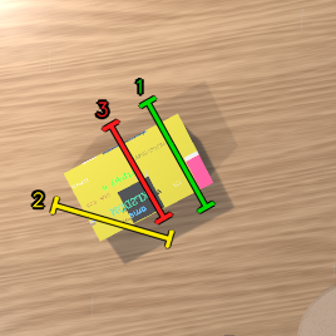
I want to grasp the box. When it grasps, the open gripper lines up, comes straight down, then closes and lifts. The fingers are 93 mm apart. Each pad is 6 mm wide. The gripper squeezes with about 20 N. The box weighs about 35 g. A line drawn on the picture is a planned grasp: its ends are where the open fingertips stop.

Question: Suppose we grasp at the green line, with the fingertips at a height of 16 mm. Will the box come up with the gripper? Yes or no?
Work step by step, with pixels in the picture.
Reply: Open fingertips: (147, 102) and (206, 207)
Way in: clear.
The fingers overlap it by 9 mm from their tips.
Width at the pads: 57 mm
Once gripped, the pads press on it head-on.
Weight: about 35 g
Center of mass: (138, 176), 34 mm horizontally from the middle of where it's gripped
The pads can hold that.
Answer: Yes
